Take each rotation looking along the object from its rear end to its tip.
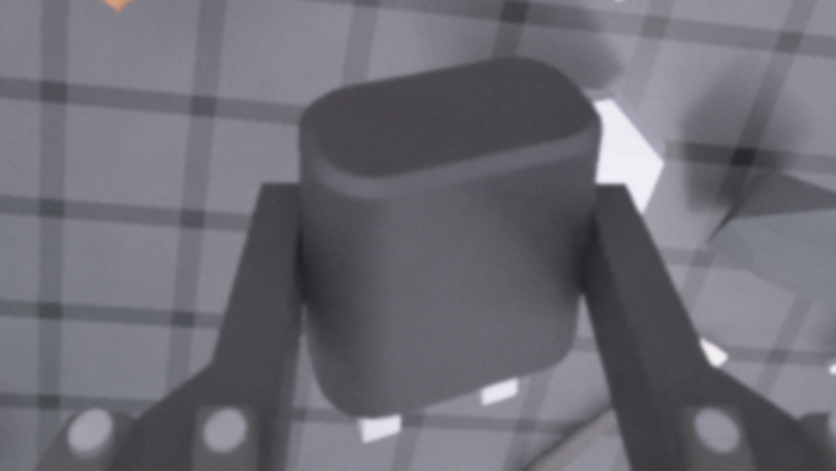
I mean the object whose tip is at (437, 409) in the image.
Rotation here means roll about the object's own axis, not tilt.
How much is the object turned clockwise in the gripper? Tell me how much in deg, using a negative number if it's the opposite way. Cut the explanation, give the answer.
-18
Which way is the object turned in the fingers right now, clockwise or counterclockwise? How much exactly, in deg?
counterclockwise, 18°
